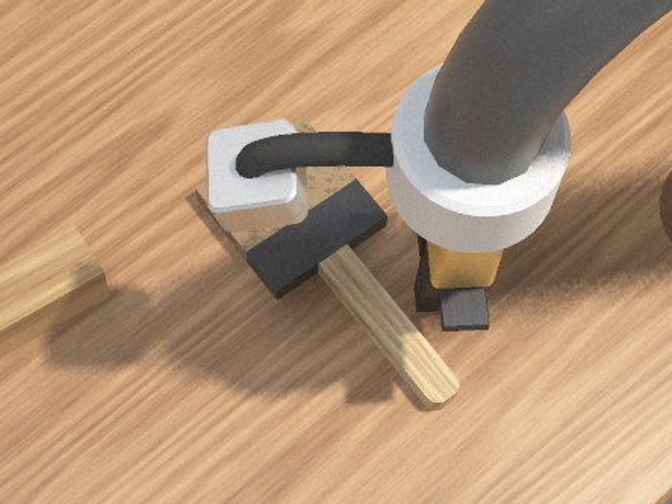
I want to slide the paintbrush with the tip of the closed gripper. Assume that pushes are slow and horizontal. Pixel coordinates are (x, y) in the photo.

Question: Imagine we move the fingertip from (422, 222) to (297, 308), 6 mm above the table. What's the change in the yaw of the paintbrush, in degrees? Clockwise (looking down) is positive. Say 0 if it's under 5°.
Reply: 41
